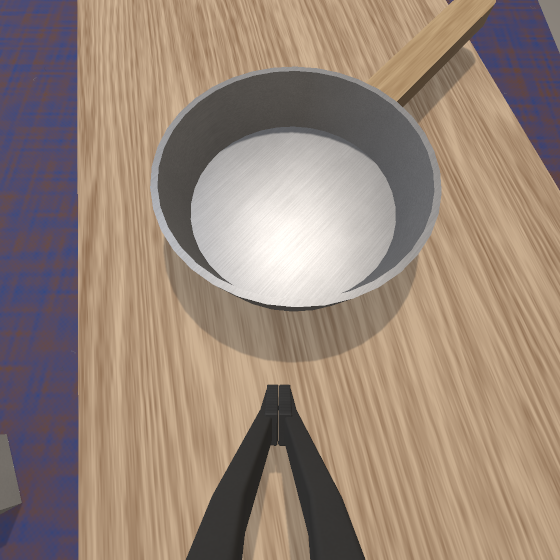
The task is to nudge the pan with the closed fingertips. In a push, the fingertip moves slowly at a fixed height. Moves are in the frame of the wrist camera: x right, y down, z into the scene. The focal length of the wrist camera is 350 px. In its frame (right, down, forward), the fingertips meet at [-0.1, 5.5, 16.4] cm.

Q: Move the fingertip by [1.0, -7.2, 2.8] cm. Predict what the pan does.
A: It slides along with almost no turn.
